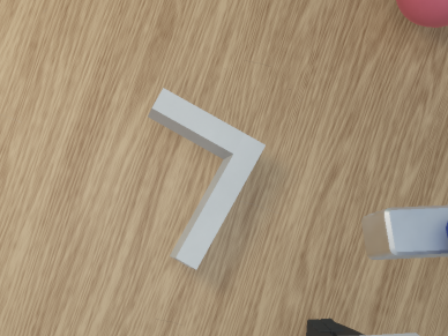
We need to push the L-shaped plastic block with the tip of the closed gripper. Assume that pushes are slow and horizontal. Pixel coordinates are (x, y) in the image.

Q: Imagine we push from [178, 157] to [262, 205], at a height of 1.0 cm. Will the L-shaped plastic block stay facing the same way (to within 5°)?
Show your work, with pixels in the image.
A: In the image, it goes mostly right.
The center of mass is at [207, 171].
The push's line passes through the center of mass.
Pushing right, through the center of mass, slides it with almost no turn.
Answer: Yes.
